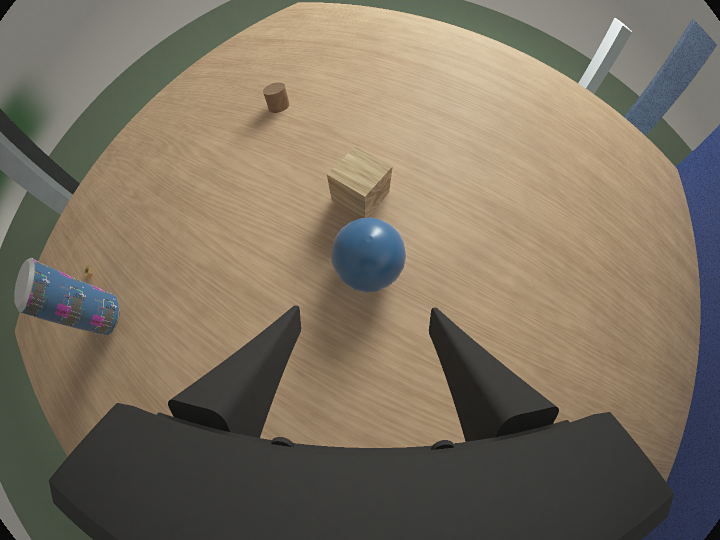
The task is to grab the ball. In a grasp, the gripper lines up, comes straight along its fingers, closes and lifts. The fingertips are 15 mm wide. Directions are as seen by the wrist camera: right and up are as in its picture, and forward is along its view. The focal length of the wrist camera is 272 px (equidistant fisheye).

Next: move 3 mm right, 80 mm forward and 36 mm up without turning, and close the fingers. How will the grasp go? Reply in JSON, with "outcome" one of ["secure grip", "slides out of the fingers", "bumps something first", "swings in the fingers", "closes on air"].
{"outcome": "secure grip"}

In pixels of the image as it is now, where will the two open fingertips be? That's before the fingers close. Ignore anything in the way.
(325, 255) and (408, 257)

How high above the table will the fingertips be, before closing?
31 mm
